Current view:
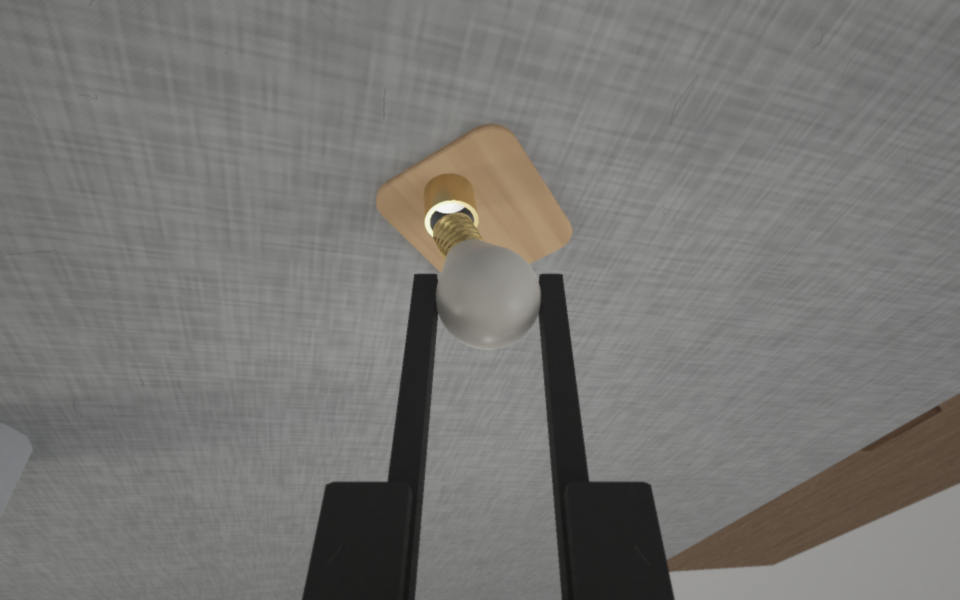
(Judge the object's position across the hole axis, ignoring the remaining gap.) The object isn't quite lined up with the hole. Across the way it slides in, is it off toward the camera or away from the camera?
toward
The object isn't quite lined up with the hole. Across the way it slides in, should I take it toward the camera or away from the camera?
away
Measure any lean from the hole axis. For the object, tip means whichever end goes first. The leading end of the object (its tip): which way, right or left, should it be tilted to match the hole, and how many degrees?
Right, 15°
